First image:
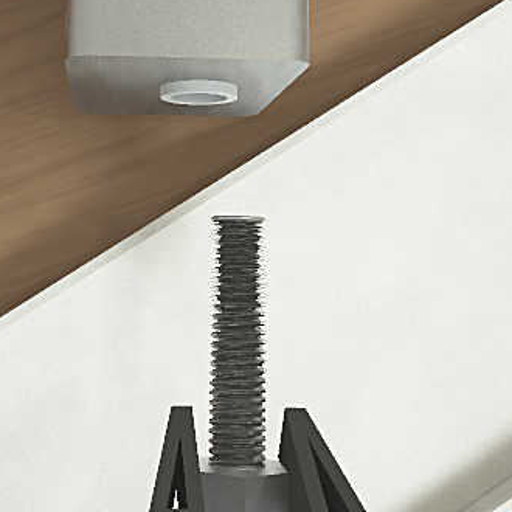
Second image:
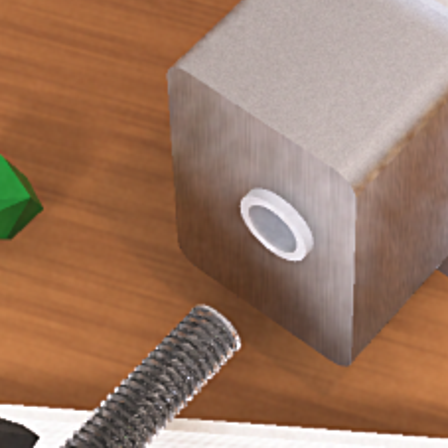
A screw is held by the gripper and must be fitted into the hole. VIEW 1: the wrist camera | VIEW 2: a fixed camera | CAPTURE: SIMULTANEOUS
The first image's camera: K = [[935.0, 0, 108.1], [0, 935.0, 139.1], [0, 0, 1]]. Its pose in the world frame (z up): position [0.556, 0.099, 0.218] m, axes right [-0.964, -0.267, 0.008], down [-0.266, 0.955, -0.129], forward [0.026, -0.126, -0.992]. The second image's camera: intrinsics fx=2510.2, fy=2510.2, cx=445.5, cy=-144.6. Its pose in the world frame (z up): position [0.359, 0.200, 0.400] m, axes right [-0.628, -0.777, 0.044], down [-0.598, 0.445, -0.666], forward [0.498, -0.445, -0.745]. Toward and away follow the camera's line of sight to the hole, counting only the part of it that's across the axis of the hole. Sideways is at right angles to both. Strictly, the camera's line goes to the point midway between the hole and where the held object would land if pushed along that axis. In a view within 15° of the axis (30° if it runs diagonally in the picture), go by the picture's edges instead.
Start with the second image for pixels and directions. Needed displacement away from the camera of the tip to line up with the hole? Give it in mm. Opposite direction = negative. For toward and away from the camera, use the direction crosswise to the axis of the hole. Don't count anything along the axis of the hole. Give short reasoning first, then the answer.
The second image: tip at [218, 326], hole at [272, 228]
The first image: tip at [238, 216], hole at [198, 98]
Let g be the gap along the axis, d the offset away from the second image's camera, and s the offset to the right in the second image
s ≈ 4.5 mm
In the second image it looks 16.8 mm out along the axis: 0.91 g + 0.42 d = 16.8
In the first image it looks 7.1 mm across the axis (right is positive): -0.48 d + 0.88 s = 7.1
Solving: g = 21.5 mm, d = -6.5 mm
Answer: +6.5
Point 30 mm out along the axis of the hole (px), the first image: [197, 264]
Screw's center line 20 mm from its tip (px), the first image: [238, 333]
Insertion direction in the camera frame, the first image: [0.02, -0.99, 0.13]
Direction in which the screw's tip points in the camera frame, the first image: [0.02, -0.99, 0.12]
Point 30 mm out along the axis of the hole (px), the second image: [152, 354]
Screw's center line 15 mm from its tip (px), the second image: [155, 392]
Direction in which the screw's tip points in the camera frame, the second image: [0.60, -0.58, 0.55]
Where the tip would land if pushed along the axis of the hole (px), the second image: [304, 235]
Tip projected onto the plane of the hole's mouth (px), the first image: [239, 94]
